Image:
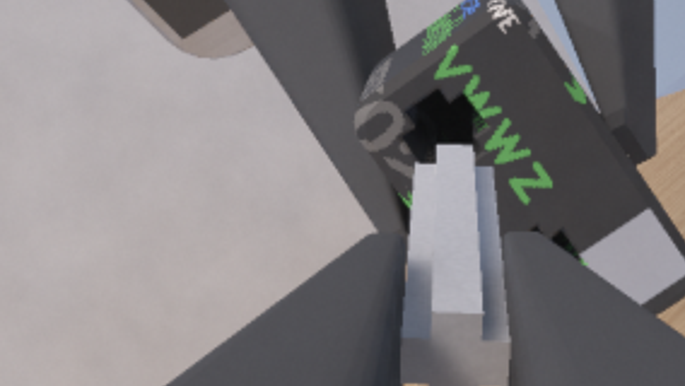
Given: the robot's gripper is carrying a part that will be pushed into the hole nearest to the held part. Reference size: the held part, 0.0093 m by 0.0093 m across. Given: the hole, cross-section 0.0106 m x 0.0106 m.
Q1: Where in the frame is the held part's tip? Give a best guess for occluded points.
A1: x=453, y=182

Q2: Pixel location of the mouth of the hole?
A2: x=444, y=132

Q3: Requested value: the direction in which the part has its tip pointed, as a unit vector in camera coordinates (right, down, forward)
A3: [0.00, -0.37, 0.93]

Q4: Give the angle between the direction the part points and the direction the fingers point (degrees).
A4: 0

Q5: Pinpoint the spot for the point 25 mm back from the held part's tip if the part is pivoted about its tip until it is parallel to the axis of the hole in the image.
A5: x=453, y=232

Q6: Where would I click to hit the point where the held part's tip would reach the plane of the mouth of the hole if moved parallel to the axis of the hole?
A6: x=452, y=148

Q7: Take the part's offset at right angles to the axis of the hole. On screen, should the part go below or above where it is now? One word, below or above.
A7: above

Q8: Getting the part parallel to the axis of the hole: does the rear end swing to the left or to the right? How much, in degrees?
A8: 0 degrees

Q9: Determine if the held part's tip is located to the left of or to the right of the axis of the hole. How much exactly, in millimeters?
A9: 1.1 mm right

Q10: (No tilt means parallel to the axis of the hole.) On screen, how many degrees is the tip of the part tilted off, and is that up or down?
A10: 5°, up

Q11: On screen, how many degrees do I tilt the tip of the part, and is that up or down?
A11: 5°, down

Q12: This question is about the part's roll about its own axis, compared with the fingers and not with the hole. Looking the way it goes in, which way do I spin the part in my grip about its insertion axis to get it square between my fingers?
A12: Counterclockwise

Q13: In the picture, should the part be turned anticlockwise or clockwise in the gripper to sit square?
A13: anticlockwise
